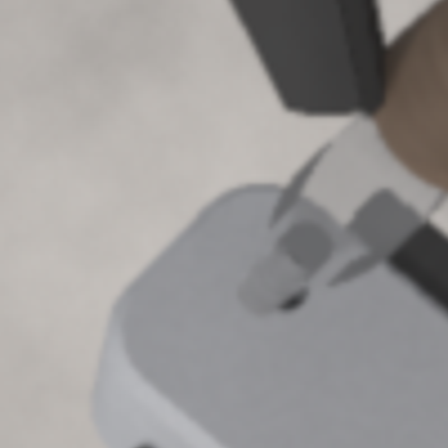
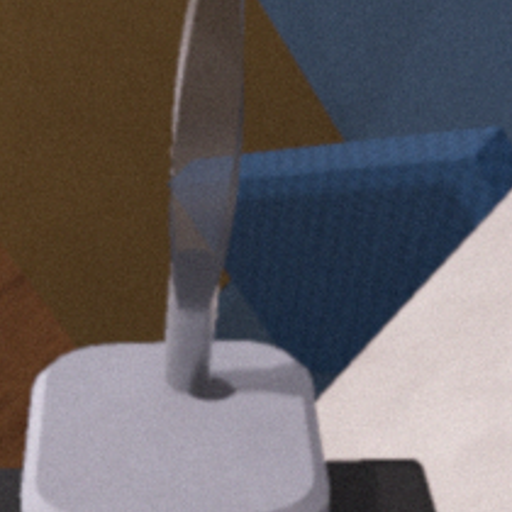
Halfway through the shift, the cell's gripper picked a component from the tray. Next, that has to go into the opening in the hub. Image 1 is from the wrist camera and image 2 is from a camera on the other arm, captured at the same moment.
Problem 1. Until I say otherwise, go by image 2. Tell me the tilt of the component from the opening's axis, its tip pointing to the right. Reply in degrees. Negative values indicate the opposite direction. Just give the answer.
-5
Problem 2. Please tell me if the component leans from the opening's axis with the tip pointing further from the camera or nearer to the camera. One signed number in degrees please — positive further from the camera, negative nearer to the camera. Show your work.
If it were straight, the component would be seen about 62° from end-on
It's seen about 52° from end-on
Its back end leans 62 - 52 = 10° nearer to the camera, so its tip points further from the camera
So: 10
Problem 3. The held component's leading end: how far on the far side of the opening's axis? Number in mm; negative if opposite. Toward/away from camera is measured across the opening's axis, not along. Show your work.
Image 2: tip at [186, 377], opening at [212, 389]
Image 1: tip at [258, 294], opening at [284, 287]
Let g be the gap along the axis, d the offset away from image 2's camera, and s the offset to the right in image 2
s ≈ -2.0 mm
In image 2 it looks 0.9 mm out along the axis: 0.88 g + 0.48 d = 0.9
In image 1 it looks -1.6 mm across the axis (right is positive): -0.95 d + 0.32 s = -1.6
Solving: g = 0.5 mm, d = 1.0 mm
So: 1.0
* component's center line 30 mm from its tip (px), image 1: [419, 142]
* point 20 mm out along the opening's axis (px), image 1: [334, 174]
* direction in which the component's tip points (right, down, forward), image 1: [-0.46, 0.25, 0.85]
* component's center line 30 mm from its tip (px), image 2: [215, 28]
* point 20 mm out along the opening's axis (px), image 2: [210, 146]
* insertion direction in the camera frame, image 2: [0.05, 0.83, 0.55]
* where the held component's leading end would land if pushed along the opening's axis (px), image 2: [186, 383]
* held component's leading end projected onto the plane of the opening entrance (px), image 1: [257, 296]
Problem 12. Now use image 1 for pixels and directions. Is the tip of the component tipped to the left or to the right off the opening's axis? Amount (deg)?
left, 11°
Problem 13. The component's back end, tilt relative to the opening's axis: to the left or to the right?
right
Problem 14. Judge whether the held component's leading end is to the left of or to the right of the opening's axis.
left
